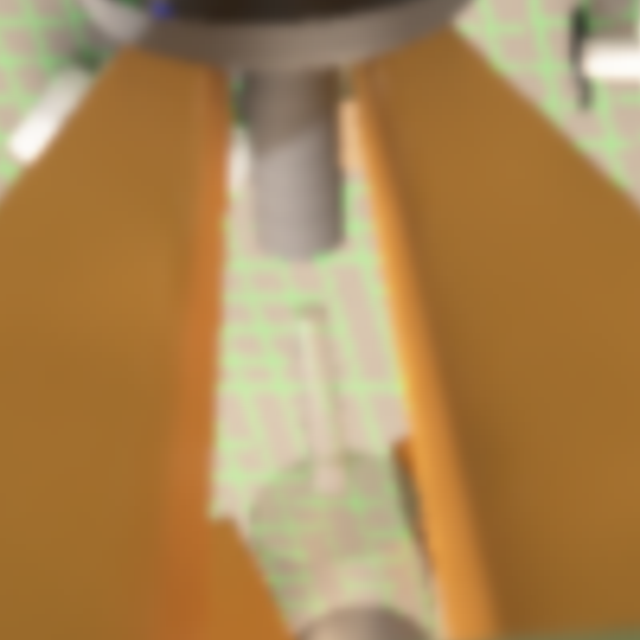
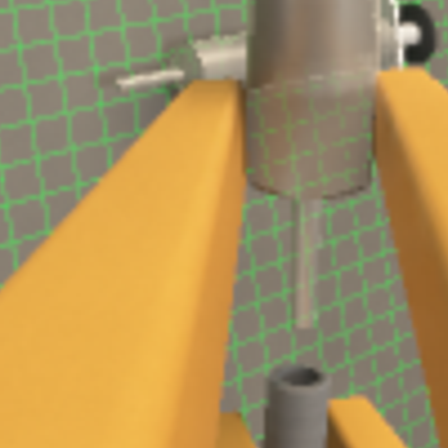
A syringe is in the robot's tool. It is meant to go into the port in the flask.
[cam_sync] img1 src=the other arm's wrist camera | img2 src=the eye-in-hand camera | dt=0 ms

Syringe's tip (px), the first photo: [307, 310]
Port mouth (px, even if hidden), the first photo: [301, 238]
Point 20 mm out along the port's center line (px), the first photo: [311, 405]
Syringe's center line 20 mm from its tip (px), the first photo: [332, 481]
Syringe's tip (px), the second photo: [302, 322]
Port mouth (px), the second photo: [299, 375]
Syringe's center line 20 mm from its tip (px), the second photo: [307, 193]
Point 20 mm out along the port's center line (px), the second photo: [309, 242]
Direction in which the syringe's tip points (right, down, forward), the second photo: [-0.04, 0.98, 0.21]
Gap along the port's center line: 8 mm
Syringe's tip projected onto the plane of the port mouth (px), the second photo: [298, 376]
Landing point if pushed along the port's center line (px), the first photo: [303, 240]
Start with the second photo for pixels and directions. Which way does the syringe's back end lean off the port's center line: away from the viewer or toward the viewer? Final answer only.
Toward
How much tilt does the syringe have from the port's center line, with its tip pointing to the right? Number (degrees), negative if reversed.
+2.0
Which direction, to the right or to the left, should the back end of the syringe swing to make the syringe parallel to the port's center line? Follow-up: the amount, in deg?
2.0 deg right
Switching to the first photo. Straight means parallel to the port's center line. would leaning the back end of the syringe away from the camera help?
yes
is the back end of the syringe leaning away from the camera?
no
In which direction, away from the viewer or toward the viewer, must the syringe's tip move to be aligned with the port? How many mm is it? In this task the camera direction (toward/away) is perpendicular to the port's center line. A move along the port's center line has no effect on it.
0 mm
